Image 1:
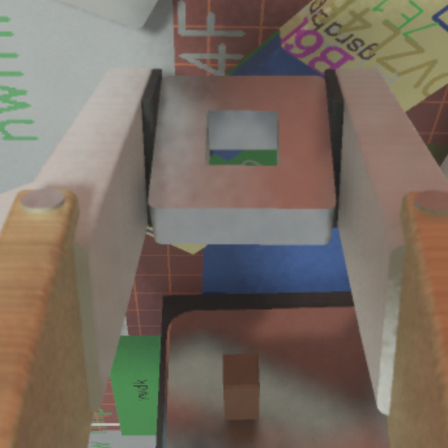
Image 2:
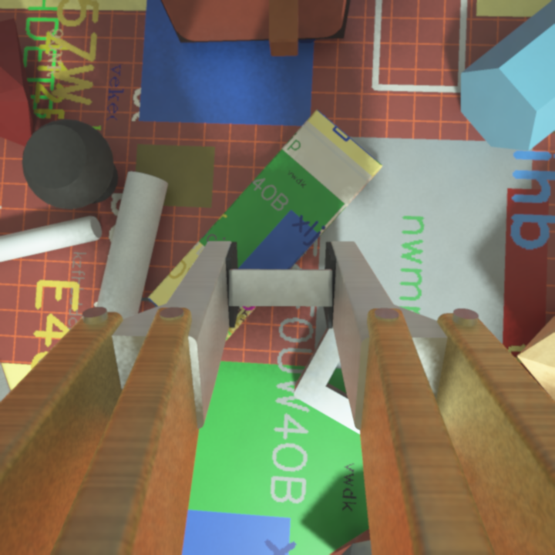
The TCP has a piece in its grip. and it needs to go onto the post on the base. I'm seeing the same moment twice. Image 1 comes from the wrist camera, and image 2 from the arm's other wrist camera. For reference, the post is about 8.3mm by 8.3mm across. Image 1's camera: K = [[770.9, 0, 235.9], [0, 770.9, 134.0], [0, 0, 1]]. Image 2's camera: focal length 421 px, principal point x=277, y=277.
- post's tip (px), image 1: x=240, y=370
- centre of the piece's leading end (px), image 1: x=242, y=175
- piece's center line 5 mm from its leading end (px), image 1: x=242, y=156
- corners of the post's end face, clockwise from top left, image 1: x=225, y=355, x=255, y=355, x=257, y=384, x=225, y=385
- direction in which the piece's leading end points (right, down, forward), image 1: [0.01, 0.66, 0.75]
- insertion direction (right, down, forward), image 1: [0.01, 0.66, 0.75]
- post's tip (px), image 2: x=284, y=49
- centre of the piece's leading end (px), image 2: x=281, y=272
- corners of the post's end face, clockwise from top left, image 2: x=271, y=42, x=295, y=41, x=296, y=55, x=272, y=56
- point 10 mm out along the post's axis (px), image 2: x=283, y=82
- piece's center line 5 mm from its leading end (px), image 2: x=280, y=288
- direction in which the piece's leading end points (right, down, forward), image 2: [0.00, -1.00, 0.04]
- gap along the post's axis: 66 mm
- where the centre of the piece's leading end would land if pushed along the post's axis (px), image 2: x=281, y=57
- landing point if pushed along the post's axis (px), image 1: x=244, y=351
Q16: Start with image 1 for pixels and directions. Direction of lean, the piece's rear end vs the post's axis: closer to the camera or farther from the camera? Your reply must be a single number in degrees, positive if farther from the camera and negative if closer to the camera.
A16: 0.0
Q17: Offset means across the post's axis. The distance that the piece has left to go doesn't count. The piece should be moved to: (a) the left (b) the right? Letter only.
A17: a
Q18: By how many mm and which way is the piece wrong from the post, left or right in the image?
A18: 1 mm right
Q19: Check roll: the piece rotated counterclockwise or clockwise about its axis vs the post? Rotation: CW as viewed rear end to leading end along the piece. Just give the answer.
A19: clockwise
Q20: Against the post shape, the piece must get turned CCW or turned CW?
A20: CCW
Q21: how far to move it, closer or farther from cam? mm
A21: closer, 5 mm
